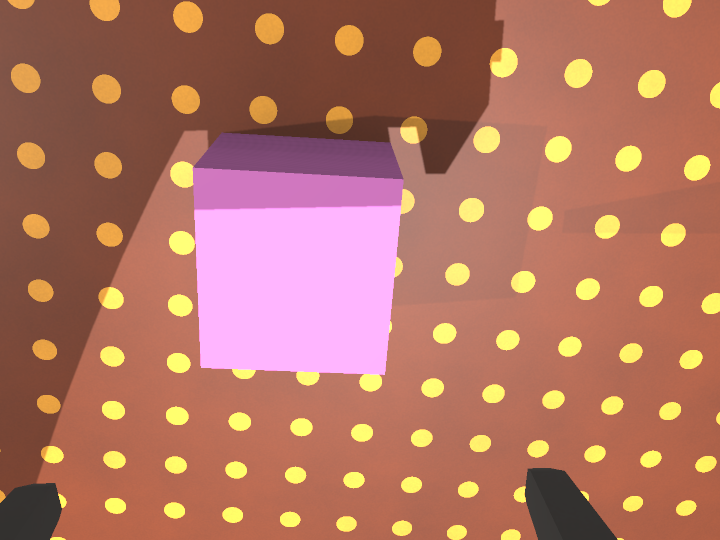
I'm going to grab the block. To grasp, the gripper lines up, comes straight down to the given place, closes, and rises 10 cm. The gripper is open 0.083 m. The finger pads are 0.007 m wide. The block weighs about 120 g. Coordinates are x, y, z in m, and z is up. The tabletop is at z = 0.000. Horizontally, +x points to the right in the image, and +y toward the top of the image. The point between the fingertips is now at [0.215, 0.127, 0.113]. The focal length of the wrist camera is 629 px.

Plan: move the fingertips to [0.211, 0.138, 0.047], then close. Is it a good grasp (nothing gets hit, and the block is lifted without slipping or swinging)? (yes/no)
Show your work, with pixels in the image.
Open fingertips: [139, 281] and [451, 274]
Their height above the table: 0.047 m
Way in: clear.
Between the pads: nothing. They close 0.003 m short of it.
Answer: no

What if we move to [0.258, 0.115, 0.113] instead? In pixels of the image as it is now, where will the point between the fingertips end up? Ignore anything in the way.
[530, 530]

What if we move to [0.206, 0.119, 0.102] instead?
[254, 481]

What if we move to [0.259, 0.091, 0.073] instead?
[479, 482]

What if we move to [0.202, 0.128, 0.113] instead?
[221, 485]
